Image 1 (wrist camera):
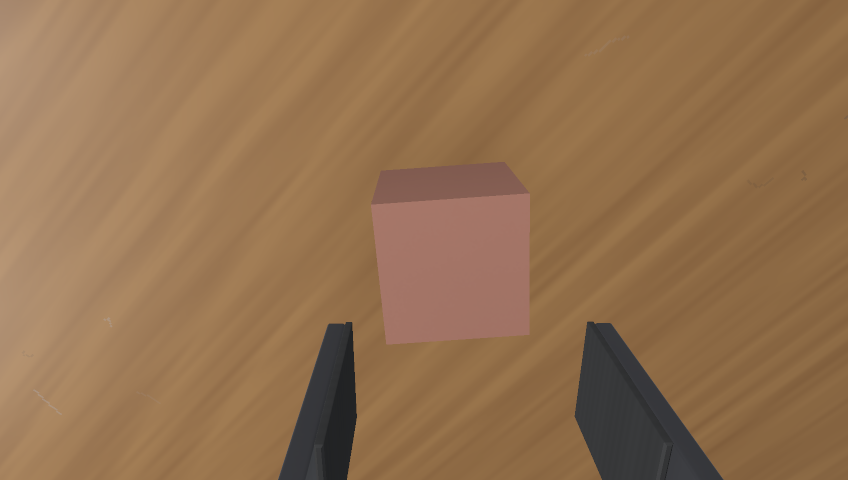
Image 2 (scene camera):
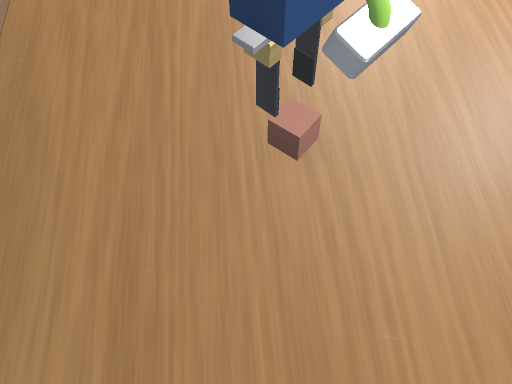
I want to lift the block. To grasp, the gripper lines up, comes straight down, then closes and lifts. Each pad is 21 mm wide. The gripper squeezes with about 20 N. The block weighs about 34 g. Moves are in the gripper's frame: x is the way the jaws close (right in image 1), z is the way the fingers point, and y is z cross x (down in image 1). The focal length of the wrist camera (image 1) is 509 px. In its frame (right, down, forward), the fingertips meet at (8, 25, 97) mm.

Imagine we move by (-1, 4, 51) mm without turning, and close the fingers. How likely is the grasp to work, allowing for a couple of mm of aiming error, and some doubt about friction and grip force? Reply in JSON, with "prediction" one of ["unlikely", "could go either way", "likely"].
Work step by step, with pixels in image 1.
Open fingertips: (370, 278) and (520, 278)
Their height above the table: 3 mm
Way in: clear.
The fingers overlap it by 29 mm from their tips.
Width at the pads: 33 mm
Once gripped, the pads press on it head-on.
Weight: about 34 g
Center of mass: (449, 246), 13 mm horizontally from the middle of where it's gripped
The pads can hold that.
Answer: {"prediction": "likely"}
